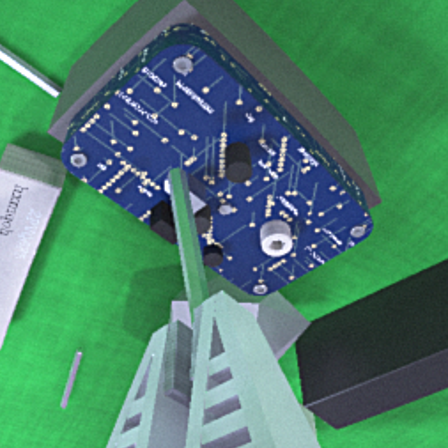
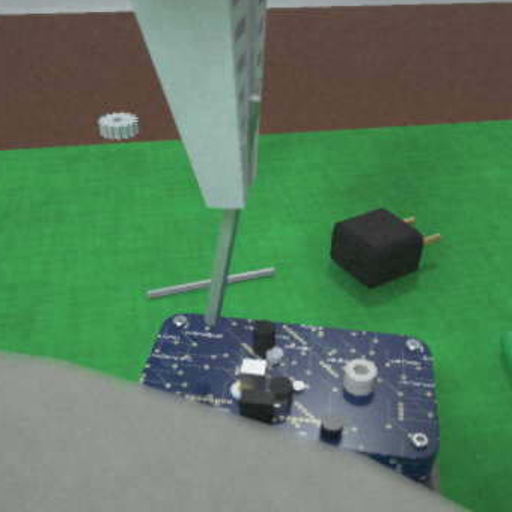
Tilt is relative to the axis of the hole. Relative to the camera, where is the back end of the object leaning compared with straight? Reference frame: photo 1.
Away from the camera
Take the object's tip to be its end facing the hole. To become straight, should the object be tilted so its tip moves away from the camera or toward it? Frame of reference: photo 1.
It should be tilted so its tip moves away from the camera.
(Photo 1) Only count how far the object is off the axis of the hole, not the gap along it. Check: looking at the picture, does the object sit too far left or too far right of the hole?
Too far left
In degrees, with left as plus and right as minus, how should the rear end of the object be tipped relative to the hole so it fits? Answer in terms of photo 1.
+7°
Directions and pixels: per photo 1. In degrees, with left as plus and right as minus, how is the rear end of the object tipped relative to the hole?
-7°
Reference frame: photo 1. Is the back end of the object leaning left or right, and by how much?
Right, 7°
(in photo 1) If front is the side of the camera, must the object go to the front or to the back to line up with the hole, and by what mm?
To the back, 35 mm.
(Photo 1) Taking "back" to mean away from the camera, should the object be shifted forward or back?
back
